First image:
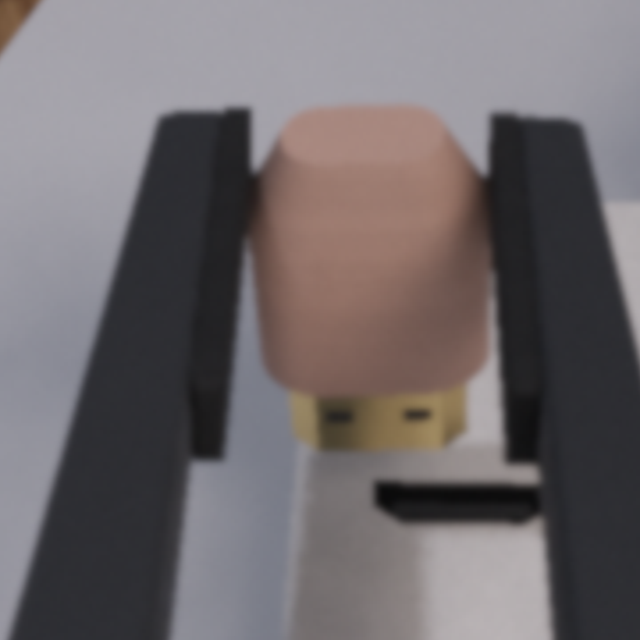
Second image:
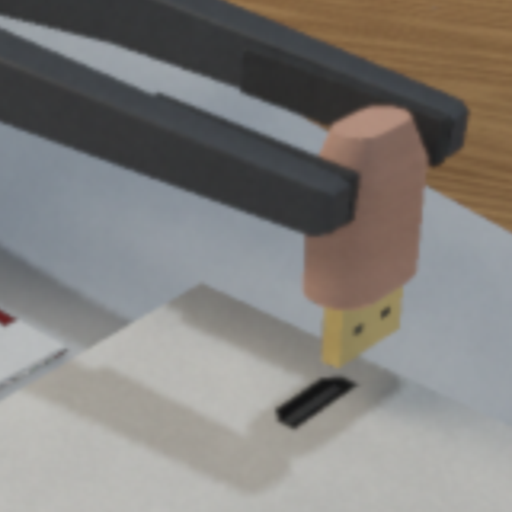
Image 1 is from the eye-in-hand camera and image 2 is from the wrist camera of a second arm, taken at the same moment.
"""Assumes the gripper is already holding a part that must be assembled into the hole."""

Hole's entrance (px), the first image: x=462, y=502
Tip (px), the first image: x=381, y=431
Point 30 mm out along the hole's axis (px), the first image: x=472, y=203
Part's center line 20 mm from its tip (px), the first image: x=369, y=246
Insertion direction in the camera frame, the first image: [-0.01, 0.83, 0.56]
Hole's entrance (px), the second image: x=312, y=399
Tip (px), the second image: x=355, y=344
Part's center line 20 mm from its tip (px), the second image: x=365, y=205
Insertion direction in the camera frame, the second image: [0.03, 0.75, 0.66]
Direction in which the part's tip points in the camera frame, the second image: [0.07, 0.81, 0.58]
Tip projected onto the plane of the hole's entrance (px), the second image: x=350, y=383
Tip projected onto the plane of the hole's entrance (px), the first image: x=380, y=489
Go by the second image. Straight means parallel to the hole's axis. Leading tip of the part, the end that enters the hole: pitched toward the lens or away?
Toward the lens
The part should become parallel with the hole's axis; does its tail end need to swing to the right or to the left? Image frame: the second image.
Right
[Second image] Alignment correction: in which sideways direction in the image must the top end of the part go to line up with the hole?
Right
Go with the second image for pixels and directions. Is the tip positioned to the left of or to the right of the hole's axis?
Right
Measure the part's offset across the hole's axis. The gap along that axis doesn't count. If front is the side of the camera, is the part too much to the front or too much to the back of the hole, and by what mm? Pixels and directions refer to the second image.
Too much to the back, 4.8 mm.
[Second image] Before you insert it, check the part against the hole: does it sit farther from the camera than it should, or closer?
Farther
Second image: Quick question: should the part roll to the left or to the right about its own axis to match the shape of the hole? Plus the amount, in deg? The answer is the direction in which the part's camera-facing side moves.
1° left
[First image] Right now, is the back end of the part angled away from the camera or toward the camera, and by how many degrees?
Toward the camera, 5 degrees
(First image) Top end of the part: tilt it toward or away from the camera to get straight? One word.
away
